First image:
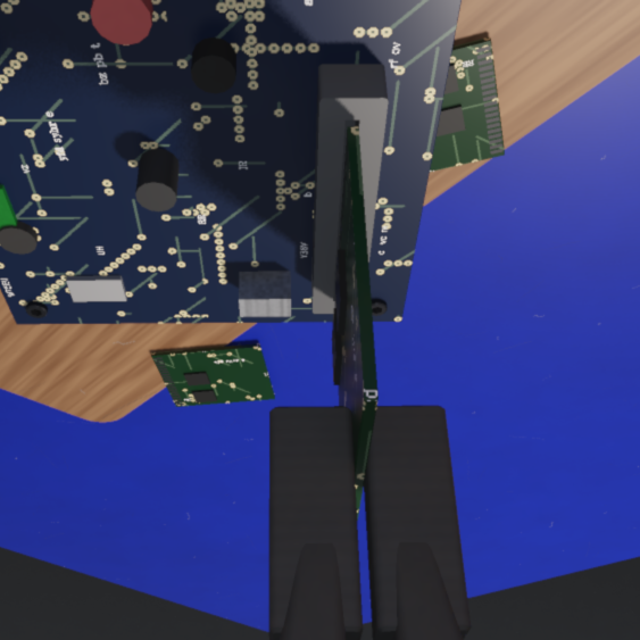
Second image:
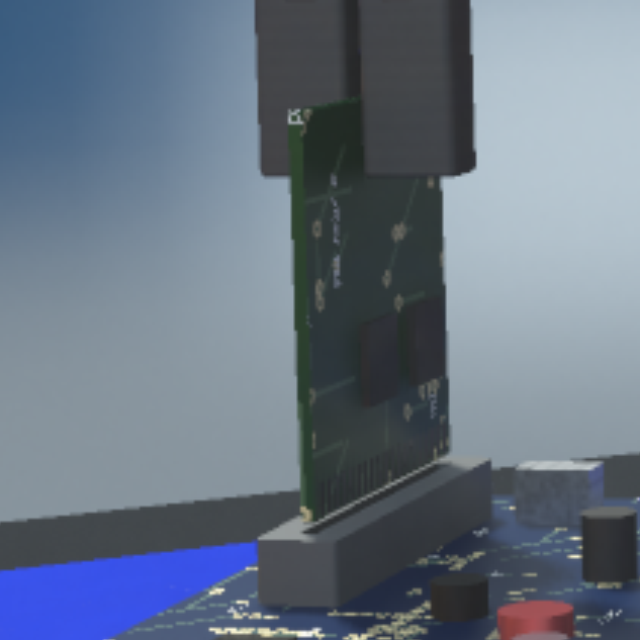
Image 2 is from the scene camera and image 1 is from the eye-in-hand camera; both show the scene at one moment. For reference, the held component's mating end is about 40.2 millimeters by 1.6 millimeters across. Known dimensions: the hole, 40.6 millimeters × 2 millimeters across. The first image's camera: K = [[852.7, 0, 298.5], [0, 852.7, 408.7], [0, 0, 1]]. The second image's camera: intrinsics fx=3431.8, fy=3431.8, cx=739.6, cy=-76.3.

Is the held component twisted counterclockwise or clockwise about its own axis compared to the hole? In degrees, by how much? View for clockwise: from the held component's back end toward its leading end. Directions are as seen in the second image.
0 degrees
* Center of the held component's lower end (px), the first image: [345, 227]
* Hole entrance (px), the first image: [344, 222]
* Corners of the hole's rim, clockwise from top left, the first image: [345, 119], [359, 119], [344, 301], [333, 301]
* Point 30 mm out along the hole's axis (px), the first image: [353, 382]
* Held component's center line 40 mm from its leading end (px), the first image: [357, 451]
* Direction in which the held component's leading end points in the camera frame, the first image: [-0.01, -0.86, 0.51]
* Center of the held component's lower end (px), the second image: [379, 486]
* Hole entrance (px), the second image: [380, 496]
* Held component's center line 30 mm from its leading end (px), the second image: [370, 220]
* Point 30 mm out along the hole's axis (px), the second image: [371, 230]
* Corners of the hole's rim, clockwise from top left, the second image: [299, 533], [437, 462], [453, 462], [316, 533]
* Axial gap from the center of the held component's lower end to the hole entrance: 1.1 mm
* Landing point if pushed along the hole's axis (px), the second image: [380, 496]
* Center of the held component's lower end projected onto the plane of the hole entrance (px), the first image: [344, 221]
